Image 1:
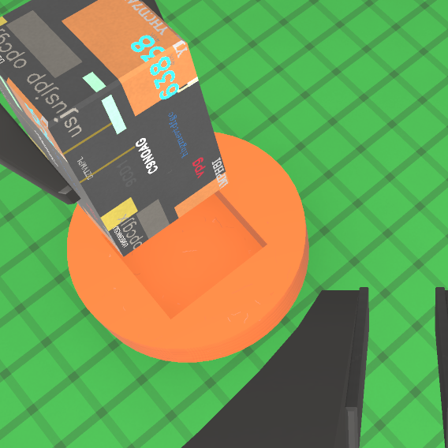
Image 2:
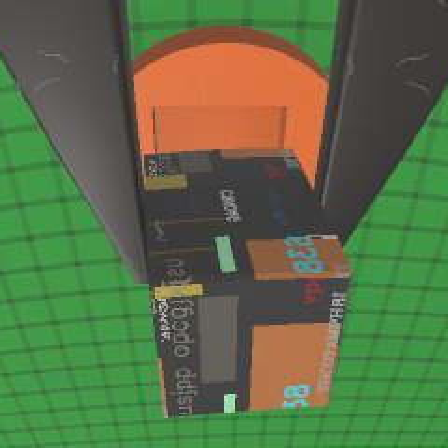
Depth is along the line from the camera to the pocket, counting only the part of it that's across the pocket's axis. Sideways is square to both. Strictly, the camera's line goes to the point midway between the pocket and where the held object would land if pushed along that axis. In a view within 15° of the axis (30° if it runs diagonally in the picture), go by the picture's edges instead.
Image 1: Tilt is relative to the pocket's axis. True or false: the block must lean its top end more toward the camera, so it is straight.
True
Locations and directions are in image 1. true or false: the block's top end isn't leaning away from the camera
false
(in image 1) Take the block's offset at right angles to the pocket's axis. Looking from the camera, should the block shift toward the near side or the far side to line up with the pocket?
Near side
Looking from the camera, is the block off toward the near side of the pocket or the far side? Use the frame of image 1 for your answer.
Far side
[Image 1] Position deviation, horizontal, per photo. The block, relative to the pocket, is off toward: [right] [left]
Left
